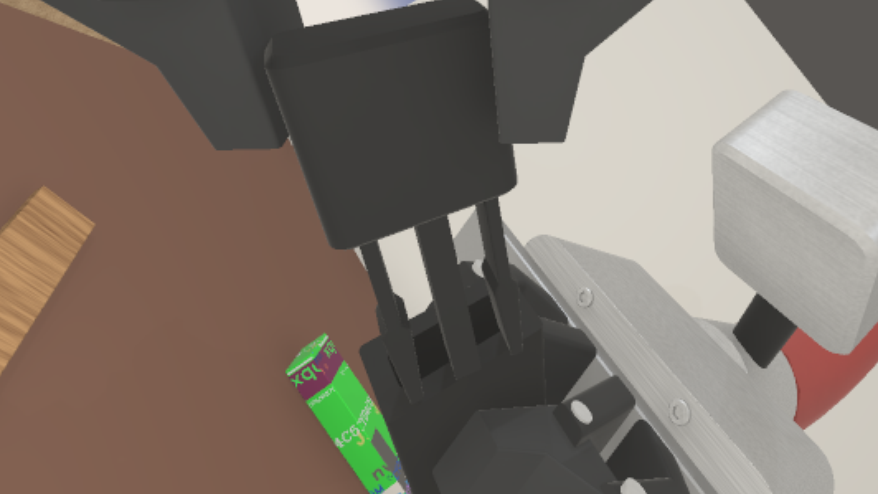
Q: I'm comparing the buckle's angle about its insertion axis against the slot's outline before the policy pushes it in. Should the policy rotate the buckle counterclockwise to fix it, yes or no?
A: Yes.
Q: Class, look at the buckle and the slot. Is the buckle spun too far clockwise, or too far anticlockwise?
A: clockwise
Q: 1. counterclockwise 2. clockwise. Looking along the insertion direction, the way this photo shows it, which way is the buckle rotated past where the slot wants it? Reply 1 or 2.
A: 2
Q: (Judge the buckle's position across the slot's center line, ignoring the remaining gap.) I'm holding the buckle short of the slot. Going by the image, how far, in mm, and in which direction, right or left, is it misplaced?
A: 1 mm, right
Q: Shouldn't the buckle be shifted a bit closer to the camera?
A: No
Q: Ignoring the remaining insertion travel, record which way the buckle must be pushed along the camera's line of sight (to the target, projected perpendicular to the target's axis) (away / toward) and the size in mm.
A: Away, 5 mm
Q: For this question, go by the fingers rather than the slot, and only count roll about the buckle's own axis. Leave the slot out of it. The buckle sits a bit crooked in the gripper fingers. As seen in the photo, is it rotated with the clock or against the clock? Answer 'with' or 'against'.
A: against
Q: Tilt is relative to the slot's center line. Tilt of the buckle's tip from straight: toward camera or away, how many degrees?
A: Toward, 7°
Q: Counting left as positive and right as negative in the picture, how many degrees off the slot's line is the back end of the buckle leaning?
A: 2°
